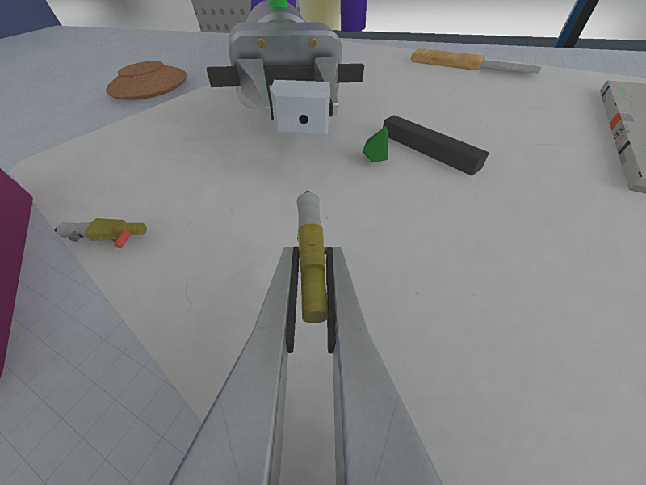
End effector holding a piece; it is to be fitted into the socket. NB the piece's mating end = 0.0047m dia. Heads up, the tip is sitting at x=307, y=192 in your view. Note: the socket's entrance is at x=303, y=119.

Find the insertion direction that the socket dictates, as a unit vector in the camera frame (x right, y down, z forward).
[0.00, -0.75, 0.66]
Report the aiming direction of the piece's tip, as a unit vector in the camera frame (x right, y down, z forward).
[-0.07, -0.74, 0.67]
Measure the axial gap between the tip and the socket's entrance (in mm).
58.8 mm
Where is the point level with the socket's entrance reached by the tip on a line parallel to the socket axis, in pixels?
x=310, y=124
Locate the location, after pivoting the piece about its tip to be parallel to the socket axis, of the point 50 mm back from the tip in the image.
x=302, y=308
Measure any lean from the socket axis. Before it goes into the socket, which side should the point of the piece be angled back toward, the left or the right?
It should be angled back toward the right.
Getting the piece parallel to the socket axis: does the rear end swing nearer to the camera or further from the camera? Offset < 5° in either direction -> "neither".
neither
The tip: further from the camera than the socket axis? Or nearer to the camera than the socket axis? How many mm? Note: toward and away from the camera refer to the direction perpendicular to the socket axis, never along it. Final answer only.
Further, 2.2 mm
